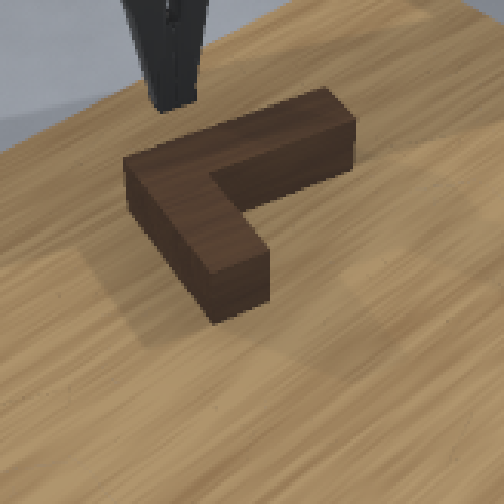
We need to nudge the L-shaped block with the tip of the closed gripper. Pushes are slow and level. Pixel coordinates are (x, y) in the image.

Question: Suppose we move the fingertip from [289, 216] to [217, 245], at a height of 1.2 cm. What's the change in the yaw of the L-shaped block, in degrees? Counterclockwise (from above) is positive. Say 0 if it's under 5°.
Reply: -17
